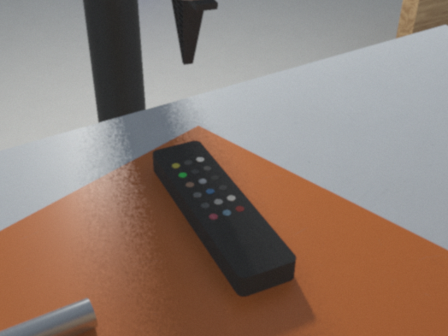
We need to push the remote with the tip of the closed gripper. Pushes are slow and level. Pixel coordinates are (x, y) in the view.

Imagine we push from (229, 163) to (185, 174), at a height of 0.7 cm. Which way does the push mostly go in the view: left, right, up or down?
left

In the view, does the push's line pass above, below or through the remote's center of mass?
Above it

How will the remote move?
It slides, and turns counterclockwise by about 15° (seen from above).
